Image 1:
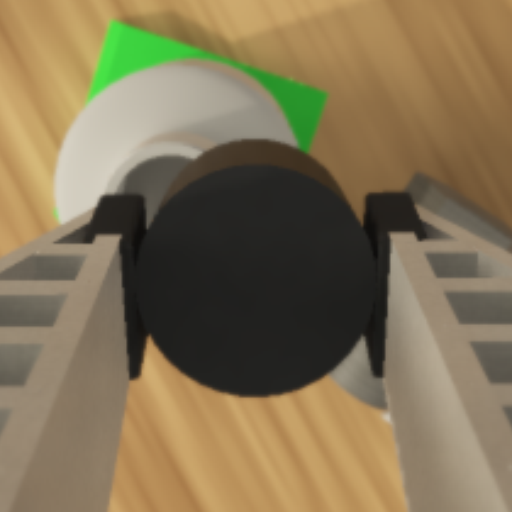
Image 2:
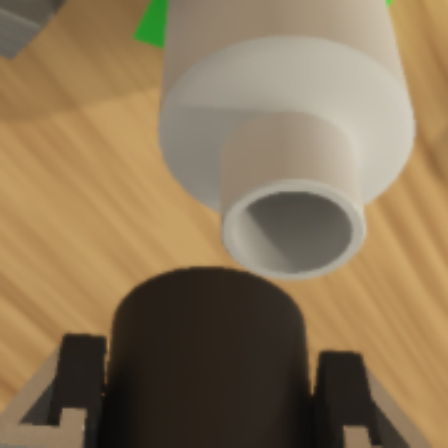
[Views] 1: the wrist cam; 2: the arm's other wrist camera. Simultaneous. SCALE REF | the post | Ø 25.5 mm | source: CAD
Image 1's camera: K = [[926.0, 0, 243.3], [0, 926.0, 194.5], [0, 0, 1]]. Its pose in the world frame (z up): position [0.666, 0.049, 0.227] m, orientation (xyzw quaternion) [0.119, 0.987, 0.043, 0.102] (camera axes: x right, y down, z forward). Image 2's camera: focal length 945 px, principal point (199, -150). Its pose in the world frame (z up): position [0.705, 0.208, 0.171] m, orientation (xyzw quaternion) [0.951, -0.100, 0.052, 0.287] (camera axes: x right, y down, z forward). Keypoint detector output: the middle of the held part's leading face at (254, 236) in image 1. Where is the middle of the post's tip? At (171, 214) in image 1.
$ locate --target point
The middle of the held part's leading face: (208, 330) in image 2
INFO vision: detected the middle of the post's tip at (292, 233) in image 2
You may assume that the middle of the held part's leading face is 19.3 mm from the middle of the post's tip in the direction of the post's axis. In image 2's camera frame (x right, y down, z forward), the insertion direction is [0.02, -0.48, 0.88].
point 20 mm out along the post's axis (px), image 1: (160, 239)
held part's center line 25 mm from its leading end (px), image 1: (255, 279)
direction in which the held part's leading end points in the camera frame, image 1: [0.01, -0.18, 0.98]
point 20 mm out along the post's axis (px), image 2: (300, 340)
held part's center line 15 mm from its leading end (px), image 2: (207, 426)
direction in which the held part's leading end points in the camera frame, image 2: [0.02, -0.47, 0.88]
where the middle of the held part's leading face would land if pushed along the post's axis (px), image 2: (210, 228)
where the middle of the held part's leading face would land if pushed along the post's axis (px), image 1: (253, 212)
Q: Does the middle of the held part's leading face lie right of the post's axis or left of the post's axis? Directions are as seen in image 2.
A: left
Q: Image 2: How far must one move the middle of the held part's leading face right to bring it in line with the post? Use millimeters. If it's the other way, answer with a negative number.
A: 14.3
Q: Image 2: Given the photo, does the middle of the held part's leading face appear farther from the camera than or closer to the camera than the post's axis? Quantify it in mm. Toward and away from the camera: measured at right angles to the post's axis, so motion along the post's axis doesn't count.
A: closer, 1.6 mm
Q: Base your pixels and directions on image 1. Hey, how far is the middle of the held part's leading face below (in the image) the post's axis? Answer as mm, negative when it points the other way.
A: -0.3
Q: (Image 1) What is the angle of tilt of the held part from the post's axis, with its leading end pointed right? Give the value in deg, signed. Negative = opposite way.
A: 0
